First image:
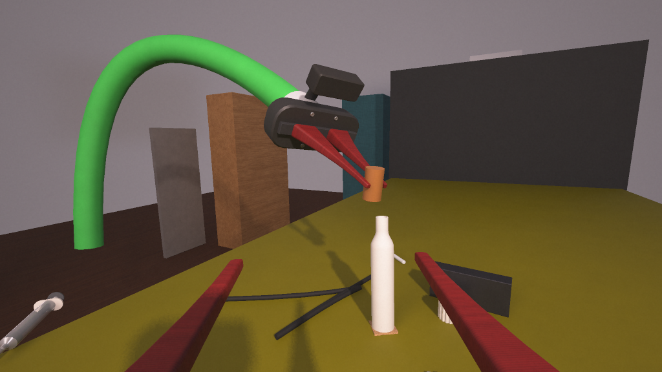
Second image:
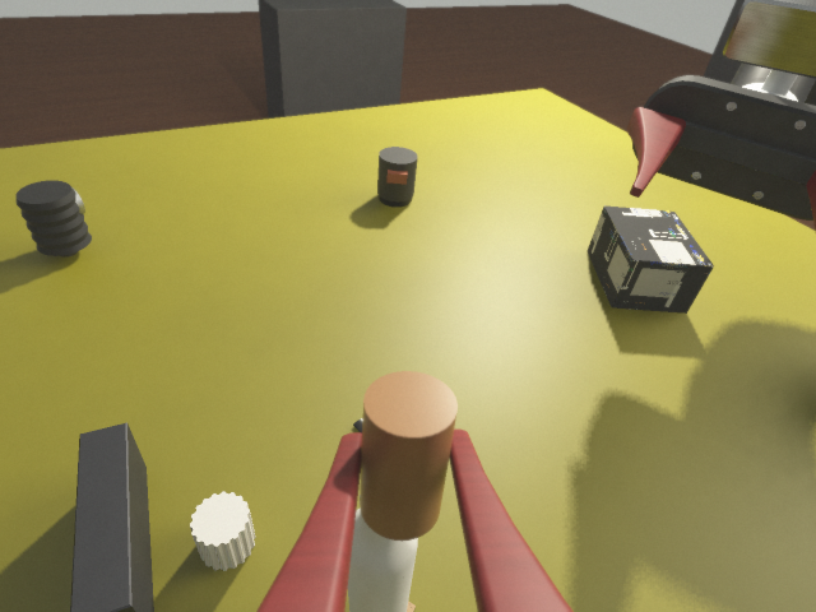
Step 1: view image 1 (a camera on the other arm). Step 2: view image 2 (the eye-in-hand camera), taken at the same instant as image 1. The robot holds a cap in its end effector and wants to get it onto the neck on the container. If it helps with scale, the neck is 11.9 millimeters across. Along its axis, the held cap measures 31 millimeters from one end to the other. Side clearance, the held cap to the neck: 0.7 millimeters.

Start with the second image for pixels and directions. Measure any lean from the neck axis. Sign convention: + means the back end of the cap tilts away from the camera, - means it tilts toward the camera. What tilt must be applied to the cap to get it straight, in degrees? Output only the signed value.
-12
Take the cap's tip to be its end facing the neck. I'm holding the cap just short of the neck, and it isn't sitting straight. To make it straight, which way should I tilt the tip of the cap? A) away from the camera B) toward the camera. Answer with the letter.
A
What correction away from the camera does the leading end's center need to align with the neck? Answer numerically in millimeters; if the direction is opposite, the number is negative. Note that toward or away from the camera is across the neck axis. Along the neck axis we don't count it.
+9.7
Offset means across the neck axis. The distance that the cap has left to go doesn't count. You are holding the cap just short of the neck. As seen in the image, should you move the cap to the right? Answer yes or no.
No
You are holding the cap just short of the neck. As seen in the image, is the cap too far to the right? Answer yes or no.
Yes
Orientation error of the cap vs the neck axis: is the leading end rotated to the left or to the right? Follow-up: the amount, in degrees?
left, 1 degree
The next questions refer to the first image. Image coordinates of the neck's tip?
x=381, y=216
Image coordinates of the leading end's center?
x=371, y=199
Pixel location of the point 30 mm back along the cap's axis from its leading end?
x=374, y=169
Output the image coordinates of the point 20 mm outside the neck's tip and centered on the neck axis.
x=381, y=196
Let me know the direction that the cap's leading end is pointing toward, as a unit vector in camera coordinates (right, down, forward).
[-0.07, 0.96, 0.26]
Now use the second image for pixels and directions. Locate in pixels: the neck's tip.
x=382, y=495
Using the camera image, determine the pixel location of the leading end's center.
x=400, y=504
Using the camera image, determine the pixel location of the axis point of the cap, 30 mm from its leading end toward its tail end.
x=410, y=406
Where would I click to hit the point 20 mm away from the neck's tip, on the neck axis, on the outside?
x=384, y=455
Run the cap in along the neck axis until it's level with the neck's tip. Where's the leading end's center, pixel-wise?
x=397, y=534
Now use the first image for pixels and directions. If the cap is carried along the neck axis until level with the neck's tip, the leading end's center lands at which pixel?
x=371, y=215
